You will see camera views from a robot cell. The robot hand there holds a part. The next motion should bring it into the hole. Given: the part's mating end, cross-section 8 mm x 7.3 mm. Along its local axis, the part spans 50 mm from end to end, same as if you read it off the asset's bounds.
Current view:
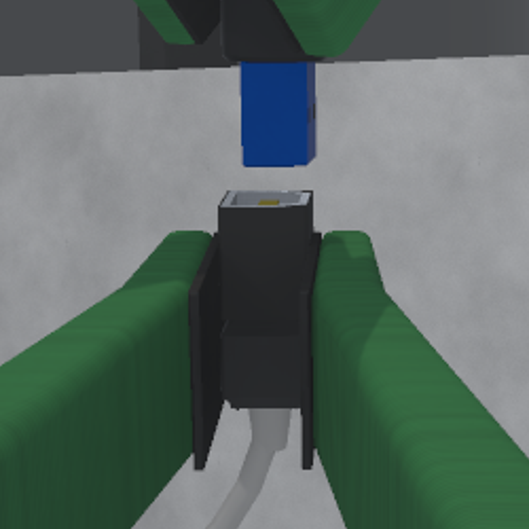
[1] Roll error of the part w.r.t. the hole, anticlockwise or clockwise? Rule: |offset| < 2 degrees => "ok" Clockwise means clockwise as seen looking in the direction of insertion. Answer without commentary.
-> Clockwise
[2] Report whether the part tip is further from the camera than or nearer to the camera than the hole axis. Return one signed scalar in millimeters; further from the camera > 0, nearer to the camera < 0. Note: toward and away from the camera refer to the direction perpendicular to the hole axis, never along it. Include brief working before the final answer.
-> Tip at (281, 161), hole at (267, 198)
Gap along the axis ≈ 4.2 mm
Pushed straight in, it lands at (281, 197)
Its miss has a component of 0.5 px further from the camera
Scale that way ≈ 1.61 px/mm
Offset = 0.5 / 1.61 = 0.3 mm
=> 0.3
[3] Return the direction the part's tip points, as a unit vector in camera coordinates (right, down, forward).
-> [-0.01, 0.98, 0.18]
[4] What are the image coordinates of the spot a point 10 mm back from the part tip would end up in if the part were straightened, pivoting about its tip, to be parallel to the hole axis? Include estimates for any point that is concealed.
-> (279, 75)
